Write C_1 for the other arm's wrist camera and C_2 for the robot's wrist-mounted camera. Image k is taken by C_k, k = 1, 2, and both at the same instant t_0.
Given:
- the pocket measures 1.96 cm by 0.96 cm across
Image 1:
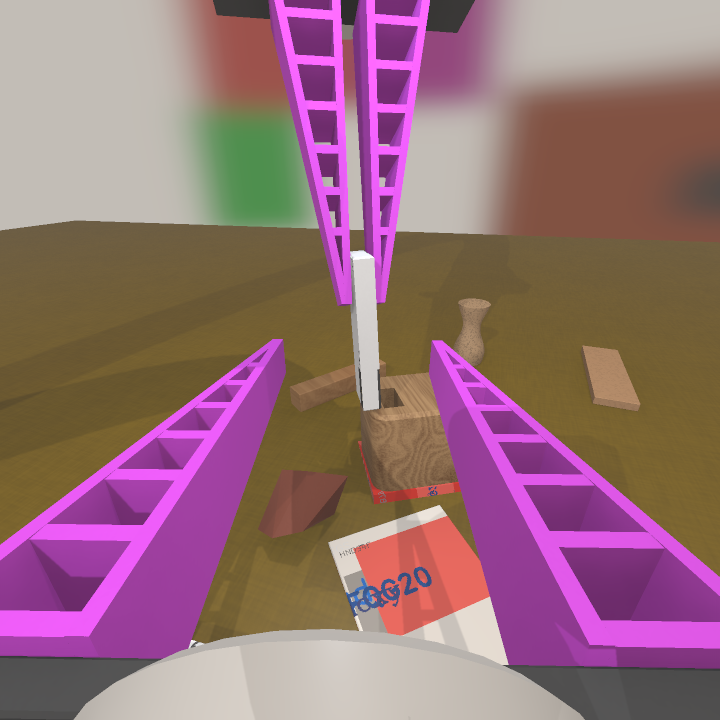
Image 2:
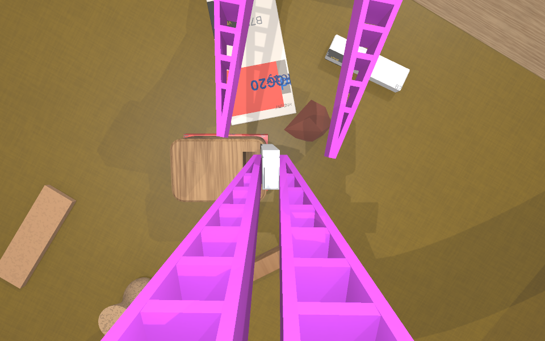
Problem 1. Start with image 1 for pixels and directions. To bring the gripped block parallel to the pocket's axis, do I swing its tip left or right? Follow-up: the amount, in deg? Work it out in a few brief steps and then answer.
Tip at (368, 400)
50 mm back along its center line: (361, 291)
If it were straight, that would be at (365, 290)
The difference has a component of 3.6 px left
At about 2.49 px/mm, that's 3.6 / 2.49 = 1.4 mm
Its back end leans asin(1.4 / 50) = 2° that way, so its tip points right
Answer: Left, 2°
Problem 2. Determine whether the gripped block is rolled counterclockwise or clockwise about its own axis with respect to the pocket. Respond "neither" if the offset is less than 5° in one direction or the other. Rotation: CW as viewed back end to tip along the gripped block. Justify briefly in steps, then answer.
Across its tip, its midline runs from (361, 401) to (375, 399)
Matched to the pocket, that would run from (361, 401) to (375, 399)
So it's rolled about 0°
Answer: neither
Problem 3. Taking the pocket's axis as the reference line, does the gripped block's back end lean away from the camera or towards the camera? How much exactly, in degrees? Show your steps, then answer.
If it were straight, the gripped block would be seen about 63° from end-on
It's seen about 60° from end-on
Its back end leans 63 - 60 = 3° towards the camera, so its tip points away from the camera
Answer: Towards, 3°
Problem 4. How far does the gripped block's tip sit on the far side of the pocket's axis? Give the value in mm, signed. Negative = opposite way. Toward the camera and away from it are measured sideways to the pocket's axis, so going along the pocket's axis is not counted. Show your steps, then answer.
Tip at (368, 400), pocket at (389, 397)
Gap along the axis ≈ 2.7 mm
Pushed straight in, it lands at (368, 406)
Its miss has a component of 8.5 px towards the camera
Scale that way ≈ 1.01 px/mm
Offset = 8.5 / 1.01 = 8.4 mm
Answer: -8.4
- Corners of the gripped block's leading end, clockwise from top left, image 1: (358, 393), (372, 391), (379, 408), (364, 411)
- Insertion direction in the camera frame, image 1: [0.03, 0.93, 0.36]
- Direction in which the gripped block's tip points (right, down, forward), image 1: [0.06, 0.91, 0.40]
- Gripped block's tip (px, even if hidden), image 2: (266, 157)
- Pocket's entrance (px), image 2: (249, 166)
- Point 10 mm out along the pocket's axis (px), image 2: (249, 168)
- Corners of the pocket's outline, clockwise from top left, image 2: (242, 151), (256, 151), (256, 180), (242, 180)
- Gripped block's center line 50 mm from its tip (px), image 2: (269, 166)
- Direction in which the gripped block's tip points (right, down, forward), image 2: [-0.05, -0.13, 0.99]
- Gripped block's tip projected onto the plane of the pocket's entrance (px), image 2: (266, 156)
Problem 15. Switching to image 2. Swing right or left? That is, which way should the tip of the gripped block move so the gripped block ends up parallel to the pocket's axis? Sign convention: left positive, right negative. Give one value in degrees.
-2
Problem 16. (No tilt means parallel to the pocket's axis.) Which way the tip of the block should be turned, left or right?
It should be turned to the right.
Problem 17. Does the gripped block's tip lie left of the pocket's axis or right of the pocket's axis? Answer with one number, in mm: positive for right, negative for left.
11.2
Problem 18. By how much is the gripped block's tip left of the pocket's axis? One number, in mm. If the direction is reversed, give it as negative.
-11.2
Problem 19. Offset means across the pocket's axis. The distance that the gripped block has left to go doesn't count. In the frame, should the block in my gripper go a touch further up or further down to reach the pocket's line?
down
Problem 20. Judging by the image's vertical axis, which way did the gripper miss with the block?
Up
